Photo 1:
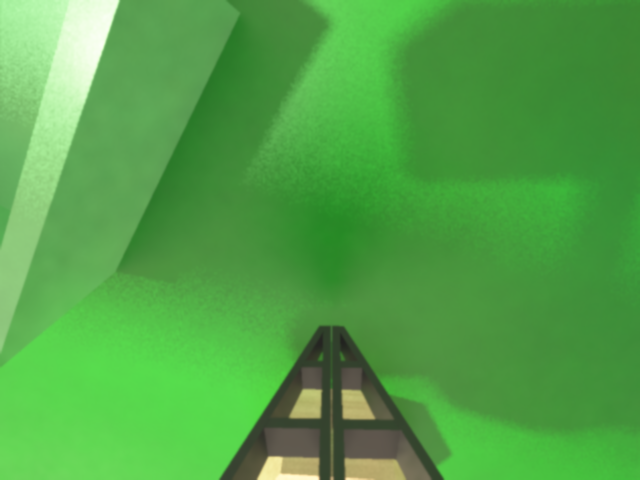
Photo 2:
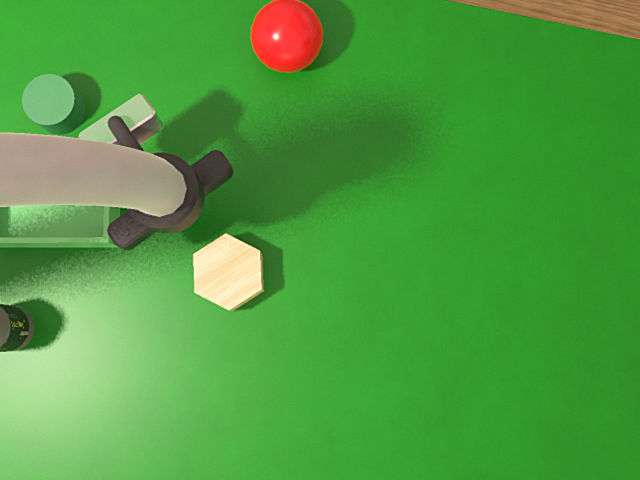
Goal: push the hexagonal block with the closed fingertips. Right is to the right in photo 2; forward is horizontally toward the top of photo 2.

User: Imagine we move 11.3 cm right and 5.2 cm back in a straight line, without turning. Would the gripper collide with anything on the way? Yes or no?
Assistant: Yes
